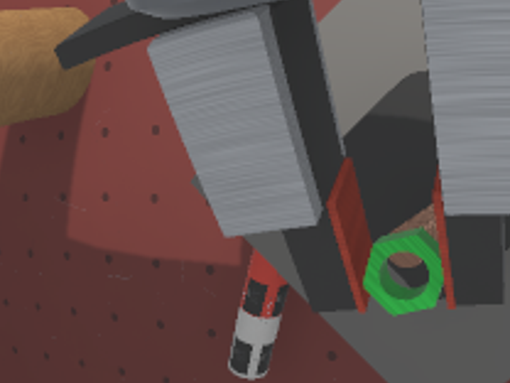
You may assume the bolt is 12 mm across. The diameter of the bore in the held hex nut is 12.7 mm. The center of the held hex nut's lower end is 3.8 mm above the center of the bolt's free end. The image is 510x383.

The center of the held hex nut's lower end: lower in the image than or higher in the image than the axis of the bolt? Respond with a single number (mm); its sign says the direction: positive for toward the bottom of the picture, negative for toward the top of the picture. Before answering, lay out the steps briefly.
Leading end at (411, 265), bolt at (405, 247)
Gap along the axis ≈ 3.8 mm
Pushed straight on, it lands at (415, 261)
Its miss has a component of 14.2 px toward the bottom of the picture
Scale that way ≈ 3.55 px/mm
Offset = 14.2 / 3.55 = 4.0 mm
Answer: 4.0

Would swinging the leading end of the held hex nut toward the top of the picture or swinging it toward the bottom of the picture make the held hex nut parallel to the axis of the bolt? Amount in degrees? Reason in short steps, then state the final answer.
Leading end at (411, 265)
10 mm back along its center line: (404, 275)
If it were straight, that would be at (399, 276)
The difference has a component of 0.1 px toward the top of the picture
At about 3.82 px/mm, that's 0.1 / 3.82 = 0.0 mm
Its tail end leans asin(0.0 / 10) = 0° that way
Answer: 0°

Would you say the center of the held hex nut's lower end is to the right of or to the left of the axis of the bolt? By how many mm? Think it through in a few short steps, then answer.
Leading end at (411, 265), bolt at (405, 247)
Gap along the axis ≈ 3.8 mm
Pushed straight on, it lands at (415, 261)
Its miss has a component of 8.4 px to the right
Scale that way ≈ 3.58 px/mm
Offset = 8.4 / 3.58 = 2.3 mm
Answer: right, 2.3 mm
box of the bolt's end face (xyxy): [385, 227, 426, 268]
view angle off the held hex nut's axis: 18°
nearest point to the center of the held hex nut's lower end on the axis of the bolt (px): (401, 251)
